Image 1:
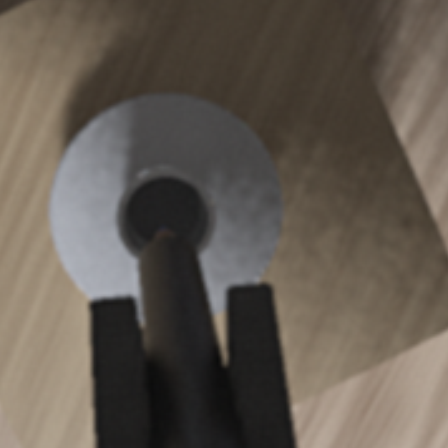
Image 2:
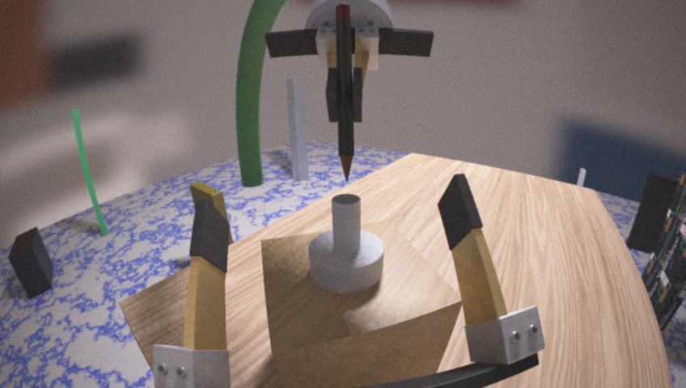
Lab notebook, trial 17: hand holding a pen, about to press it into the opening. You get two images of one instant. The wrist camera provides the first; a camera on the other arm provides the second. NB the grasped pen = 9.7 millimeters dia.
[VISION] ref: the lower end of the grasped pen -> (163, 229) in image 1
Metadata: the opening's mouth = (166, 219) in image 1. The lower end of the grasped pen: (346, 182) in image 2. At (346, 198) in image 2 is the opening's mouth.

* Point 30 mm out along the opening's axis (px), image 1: (169, 233)
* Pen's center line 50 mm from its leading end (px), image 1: (187, 376)
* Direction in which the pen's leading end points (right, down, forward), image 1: [-0.11, -0.44, 0.89]
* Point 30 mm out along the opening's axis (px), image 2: (345, 151)
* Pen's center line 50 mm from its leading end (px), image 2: (345, 100)
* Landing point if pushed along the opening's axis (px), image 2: (347, 198)
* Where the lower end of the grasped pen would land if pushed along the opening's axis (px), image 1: (162, 224)
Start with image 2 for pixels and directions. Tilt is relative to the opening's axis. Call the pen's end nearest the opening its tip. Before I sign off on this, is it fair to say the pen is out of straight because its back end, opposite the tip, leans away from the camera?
Yes
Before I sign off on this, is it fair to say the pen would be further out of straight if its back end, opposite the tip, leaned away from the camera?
Yes
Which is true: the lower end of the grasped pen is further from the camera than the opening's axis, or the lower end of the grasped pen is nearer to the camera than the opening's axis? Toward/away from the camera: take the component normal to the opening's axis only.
Further
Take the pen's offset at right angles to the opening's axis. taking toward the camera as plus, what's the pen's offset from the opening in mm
-1 mm
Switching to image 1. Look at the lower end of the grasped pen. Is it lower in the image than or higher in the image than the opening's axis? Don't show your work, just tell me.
Lower
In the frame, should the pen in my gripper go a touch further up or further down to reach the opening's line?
up
